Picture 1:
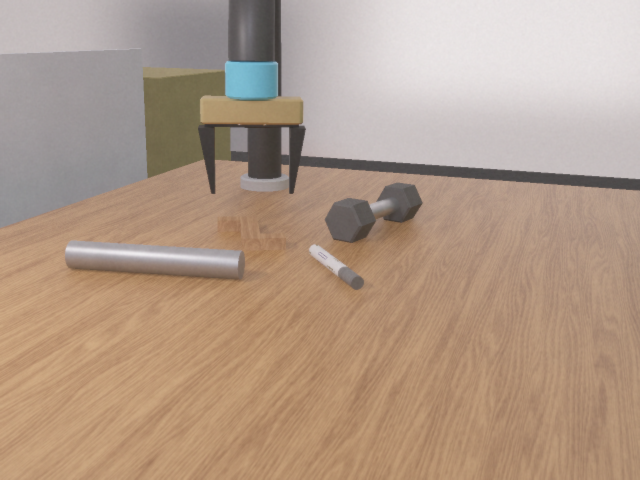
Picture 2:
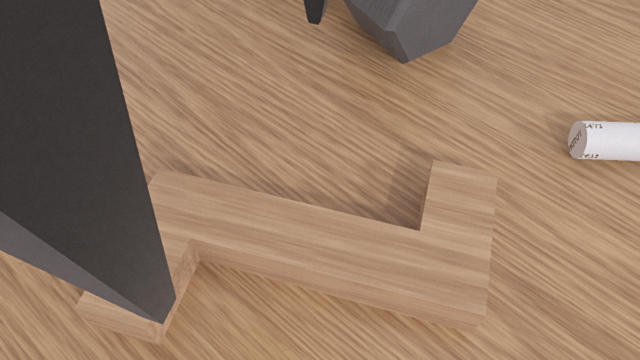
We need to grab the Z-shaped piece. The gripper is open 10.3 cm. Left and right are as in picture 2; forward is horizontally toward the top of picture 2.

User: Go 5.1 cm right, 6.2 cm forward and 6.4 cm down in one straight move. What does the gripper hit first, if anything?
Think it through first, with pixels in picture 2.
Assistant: Path of the gripper's tip: [256, 132] to [390, 121]
Height above the table: 6.0 cm to -0.4 cm
After 5.8 cm, a finger hits the dumbbell at [384, 30].
Answer: The dumbbell
